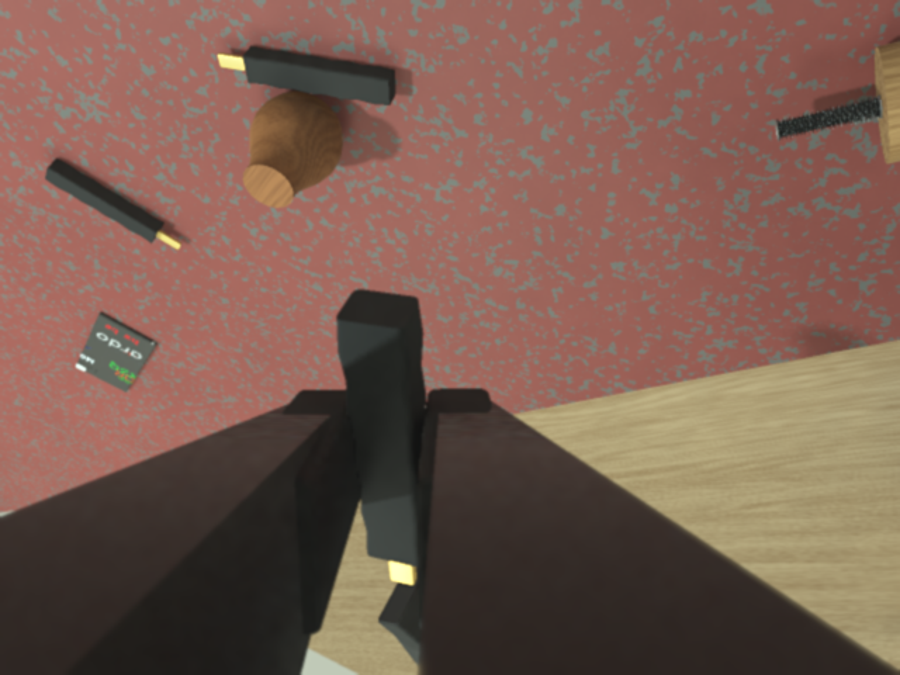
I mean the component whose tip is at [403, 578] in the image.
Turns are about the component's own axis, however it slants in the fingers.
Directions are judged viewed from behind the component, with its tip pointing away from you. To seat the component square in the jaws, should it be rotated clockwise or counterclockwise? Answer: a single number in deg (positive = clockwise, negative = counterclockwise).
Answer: -15

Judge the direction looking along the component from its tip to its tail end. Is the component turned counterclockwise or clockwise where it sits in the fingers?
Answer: counterclockwise

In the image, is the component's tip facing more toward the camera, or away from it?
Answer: away
